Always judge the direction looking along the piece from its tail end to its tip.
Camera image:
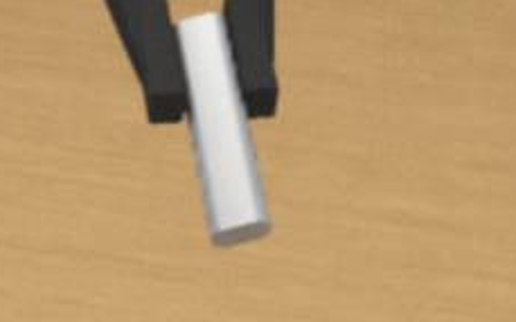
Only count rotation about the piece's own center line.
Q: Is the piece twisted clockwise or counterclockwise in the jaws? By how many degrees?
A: clockwise, 18.3°
